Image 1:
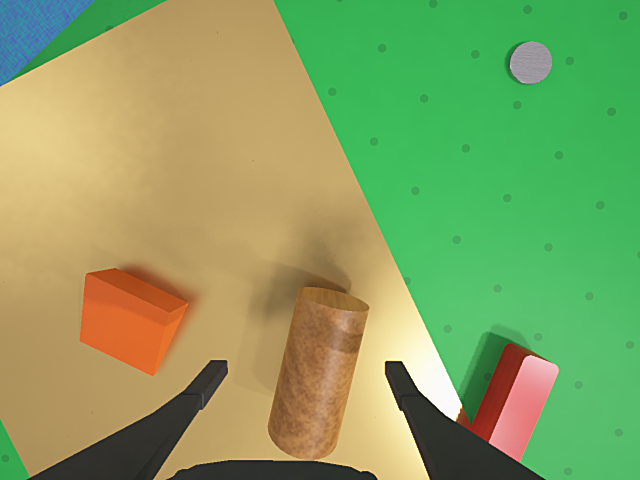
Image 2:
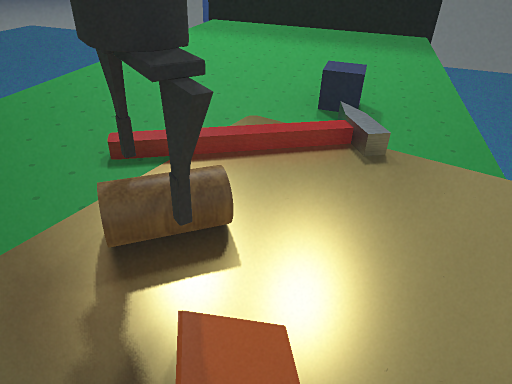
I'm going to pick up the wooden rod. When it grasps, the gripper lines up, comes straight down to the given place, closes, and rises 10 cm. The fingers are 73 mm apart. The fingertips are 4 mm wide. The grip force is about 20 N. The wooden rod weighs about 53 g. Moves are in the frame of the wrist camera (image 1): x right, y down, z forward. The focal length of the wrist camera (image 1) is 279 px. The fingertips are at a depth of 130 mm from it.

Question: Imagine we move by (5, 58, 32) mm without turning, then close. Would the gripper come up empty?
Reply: Yes

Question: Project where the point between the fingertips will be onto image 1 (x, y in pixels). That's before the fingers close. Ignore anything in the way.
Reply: (317, 442)

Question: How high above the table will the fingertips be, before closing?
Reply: 11 mm
